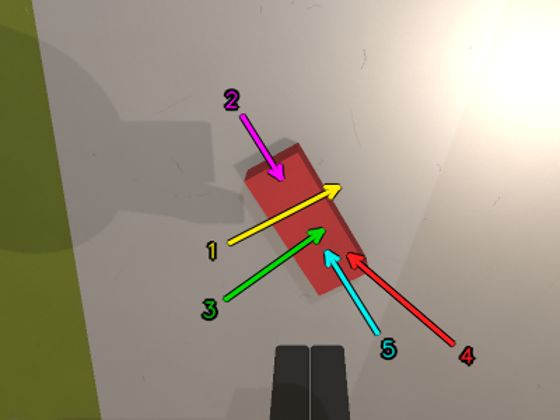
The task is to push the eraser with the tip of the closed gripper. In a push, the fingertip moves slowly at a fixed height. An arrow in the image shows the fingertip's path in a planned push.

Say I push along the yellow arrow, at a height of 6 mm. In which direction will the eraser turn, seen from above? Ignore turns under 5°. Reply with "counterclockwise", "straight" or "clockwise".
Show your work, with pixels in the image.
The push goes from (229, 243) to (337, 187).
In the image, it goes mostly right.
The center of mass is at (309, 221).
The push's line passes above the center of mass.
Pushing right, above the center of mass, turns it clockwise.
Answer: clockwise
